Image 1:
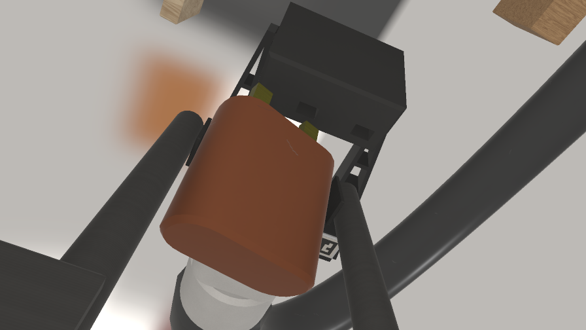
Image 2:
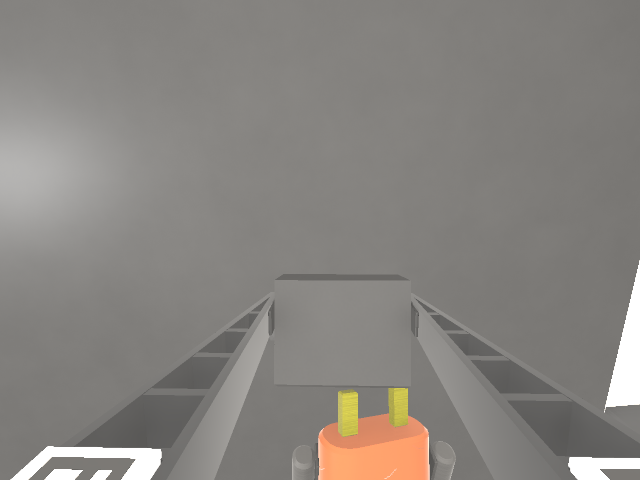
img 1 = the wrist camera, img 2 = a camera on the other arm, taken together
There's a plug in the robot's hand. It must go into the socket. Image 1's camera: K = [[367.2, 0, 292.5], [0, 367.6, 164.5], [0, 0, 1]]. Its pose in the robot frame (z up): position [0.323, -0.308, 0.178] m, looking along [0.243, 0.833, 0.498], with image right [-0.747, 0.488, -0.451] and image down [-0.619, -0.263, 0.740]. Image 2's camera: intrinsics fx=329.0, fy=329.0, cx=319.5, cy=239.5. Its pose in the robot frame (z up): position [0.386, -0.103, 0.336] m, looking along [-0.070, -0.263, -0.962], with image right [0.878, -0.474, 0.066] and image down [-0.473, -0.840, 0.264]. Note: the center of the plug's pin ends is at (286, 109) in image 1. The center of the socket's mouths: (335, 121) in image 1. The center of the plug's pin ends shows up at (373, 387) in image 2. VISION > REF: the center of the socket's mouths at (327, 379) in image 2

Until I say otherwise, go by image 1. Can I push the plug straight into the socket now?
No. Tilt the plug's back end 4° towards the camera, pivoting on its leading end. Roll it 22° counterclockwise, as seen from its back end. Shift the plug 18 mm right and 3 mm away from the camera. Then slide it straight in.
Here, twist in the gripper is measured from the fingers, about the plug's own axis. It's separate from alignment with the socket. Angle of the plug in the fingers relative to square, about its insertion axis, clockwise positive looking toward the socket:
+16°
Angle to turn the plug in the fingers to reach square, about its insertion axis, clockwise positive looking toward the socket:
-16°
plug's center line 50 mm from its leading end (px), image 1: (248, 230)
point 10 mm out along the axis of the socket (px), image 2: (327, 405)
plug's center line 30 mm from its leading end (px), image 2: (374, 468)
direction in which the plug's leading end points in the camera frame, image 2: [0.01, -1.00, 0.07]
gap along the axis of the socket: 2 mm
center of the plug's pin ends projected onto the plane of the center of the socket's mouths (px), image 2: (373, 381)
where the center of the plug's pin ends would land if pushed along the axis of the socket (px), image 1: (288, 105)
